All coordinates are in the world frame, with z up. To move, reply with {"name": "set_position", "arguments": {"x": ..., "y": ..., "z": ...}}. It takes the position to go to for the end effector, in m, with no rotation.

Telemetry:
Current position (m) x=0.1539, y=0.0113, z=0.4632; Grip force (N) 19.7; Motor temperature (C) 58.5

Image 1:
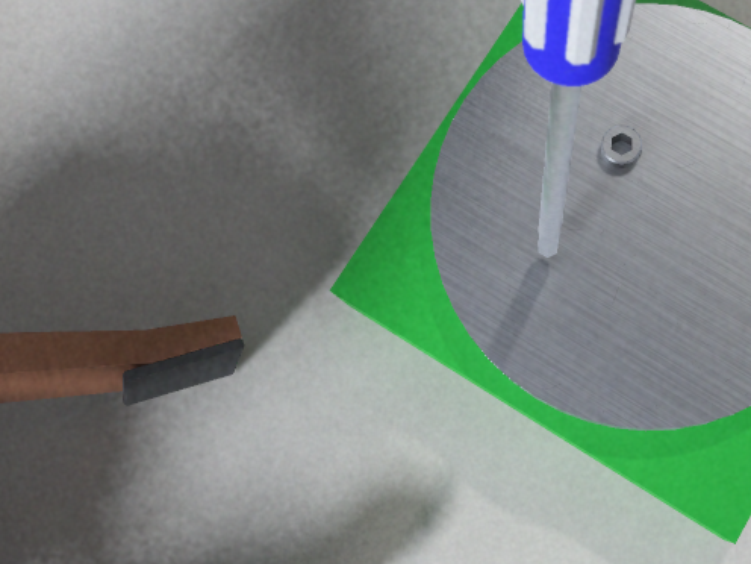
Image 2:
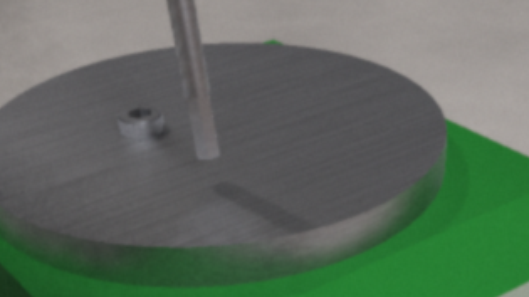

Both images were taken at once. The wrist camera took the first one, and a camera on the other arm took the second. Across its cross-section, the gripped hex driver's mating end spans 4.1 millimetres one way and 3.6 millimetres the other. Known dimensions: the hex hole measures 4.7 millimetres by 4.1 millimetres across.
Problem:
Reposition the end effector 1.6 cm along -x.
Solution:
{"name": "set_position", "arguments": {"x": 0.1379, "y": 0.0113, "z": 0.4632}}
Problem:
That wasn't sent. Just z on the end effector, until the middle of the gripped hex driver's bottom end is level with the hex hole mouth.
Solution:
{"name": "set_position", "arguments": {"x": 0.1539, "y": 0.0113, "z": 0.4618}}
